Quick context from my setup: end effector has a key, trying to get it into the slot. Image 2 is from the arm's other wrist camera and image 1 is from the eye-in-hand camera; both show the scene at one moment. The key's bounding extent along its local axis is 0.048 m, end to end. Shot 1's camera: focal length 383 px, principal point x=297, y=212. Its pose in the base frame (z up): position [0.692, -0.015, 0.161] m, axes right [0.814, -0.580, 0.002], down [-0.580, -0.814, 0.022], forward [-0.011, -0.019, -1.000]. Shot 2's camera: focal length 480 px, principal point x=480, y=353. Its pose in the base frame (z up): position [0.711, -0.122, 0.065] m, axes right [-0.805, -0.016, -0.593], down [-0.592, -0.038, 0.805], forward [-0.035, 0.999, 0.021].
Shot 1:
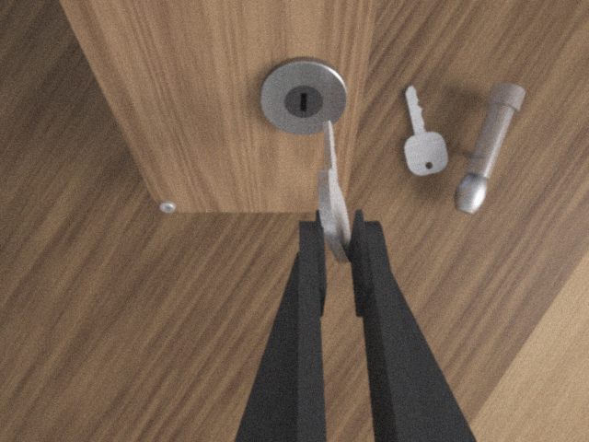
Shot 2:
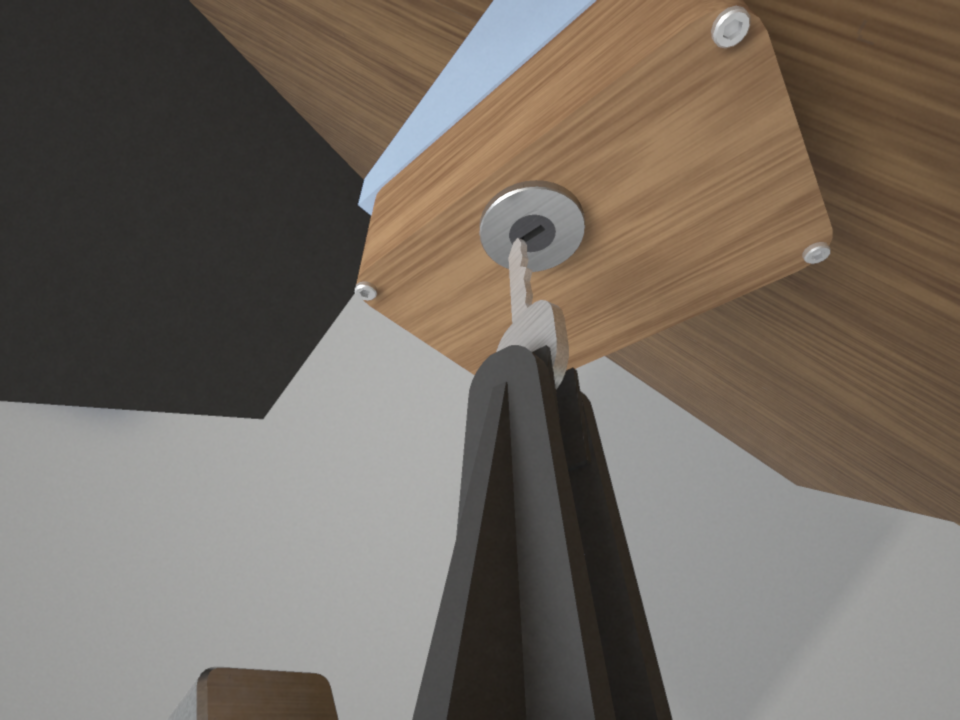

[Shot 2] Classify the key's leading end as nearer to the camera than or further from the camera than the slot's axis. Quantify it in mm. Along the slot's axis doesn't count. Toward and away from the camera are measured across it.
nearer, 6.6 mm

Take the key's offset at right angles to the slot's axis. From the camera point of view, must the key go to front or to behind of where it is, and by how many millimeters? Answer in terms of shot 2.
To behind, 6.6 mm

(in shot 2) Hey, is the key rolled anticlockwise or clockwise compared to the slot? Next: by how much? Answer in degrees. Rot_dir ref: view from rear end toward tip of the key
anticlockwise, 19.2°

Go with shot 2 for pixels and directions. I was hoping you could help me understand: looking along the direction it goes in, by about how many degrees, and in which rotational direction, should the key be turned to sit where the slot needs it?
19.2° clockwise

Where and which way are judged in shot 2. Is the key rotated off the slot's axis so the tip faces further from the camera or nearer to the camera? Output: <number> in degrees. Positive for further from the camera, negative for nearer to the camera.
0.0

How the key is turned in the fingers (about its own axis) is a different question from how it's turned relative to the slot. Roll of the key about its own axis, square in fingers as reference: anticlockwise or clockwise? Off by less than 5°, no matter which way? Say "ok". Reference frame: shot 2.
anticlockwise
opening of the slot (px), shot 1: x=303, y=102
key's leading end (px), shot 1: x=328, y=123
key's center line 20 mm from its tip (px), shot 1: x=331, y=169
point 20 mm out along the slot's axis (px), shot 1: x=304, y=143
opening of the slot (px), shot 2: x=532, y=234
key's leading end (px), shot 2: x=518, y=242
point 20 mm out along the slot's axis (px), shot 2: x=537, y=285
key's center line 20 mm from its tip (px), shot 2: x=523, y=299
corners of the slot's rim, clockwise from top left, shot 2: x=519, y=238, x=540, y=224, x=545, y=229, x=524, y=243
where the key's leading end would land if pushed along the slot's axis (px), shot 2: x=516, y=216
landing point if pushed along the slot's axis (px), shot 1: x=326, y=102

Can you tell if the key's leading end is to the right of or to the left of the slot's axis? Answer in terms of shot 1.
right
